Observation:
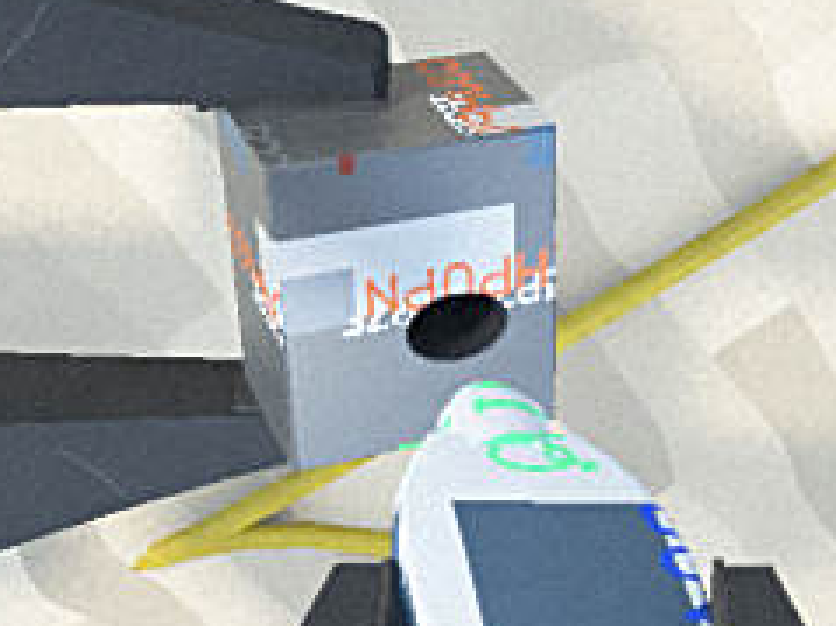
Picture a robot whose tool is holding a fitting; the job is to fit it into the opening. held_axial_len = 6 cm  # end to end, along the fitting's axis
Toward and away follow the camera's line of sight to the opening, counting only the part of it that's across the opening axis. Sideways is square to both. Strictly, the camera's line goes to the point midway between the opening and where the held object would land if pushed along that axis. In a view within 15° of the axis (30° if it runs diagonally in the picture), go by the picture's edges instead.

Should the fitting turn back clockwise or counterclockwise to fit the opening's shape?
counterclockwise
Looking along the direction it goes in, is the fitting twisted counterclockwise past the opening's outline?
No.
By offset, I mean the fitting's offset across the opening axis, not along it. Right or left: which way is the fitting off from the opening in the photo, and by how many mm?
Left, 2.2 mm
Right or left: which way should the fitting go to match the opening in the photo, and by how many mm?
Right, 2.2 mm
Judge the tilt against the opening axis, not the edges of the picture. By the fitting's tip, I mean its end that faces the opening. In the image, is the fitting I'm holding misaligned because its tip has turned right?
Yes
